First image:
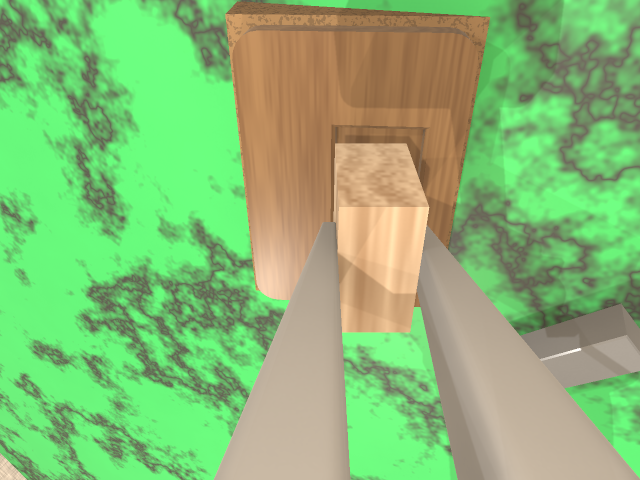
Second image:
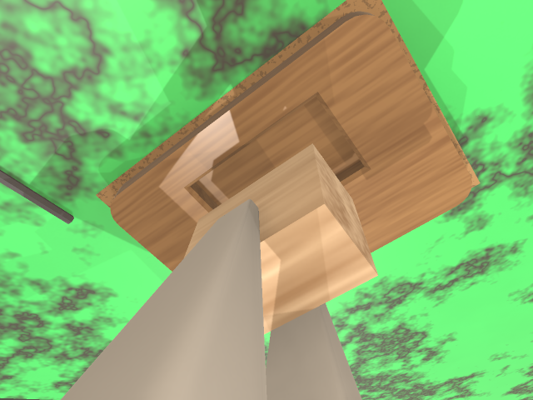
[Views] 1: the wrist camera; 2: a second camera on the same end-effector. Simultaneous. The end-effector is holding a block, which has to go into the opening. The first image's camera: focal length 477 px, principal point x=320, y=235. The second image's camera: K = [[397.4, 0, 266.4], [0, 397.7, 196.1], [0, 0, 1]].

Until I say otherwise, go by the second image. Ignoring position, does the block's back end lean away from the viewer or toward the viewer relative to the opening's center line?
Toward
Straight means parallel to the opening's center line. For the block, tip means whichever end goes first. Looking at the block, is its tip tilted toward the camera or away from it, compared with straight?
away
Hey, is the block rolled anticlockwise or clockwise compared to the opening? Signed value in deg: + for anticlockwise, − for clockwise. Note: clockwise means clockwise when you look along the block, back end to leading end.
-0.4
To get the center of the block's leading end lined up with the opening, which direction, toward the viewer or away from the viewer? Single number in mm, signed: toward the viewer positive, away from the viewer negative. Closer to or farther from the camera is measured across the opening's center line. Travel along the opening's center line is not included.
4.9
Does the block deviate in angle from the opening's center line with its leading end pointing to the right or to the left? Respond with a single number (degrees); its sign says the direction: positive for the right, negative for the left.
2.8
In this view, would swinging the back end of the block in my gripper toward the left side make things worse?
Yes
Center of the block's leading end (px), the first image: x=366, y=204
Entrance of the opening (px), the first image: x=375, y=197
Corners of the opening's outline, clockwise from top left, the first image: x=335, y=128, x=425, y=131, x=410, y=255, x=333, y=252
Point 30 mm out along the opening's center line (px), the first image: x=376, y=245
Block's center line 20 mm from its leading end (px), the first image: x=372, y=238
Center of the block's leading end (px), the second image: x=274, y=209
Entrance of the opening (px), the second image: x=276, y=178
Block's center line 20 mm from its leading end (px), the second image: x=272, y=244
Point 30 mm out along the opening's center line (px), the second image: x=280, y=230
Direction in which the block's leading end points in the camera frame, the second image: [0.04, -0.45, 0.89]
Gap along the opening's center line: 11.7 mm
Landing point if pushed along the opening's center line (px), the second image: x=273, y=191
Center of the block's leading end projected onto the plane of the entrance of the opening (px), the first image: x=367, y=187
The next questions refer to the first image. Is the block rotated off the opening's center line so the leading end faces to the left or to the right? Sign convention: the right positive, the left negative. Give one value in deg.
-5.1
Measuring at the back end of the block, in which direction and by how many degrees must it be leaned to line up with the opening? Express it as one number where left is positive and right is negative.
+5.1°
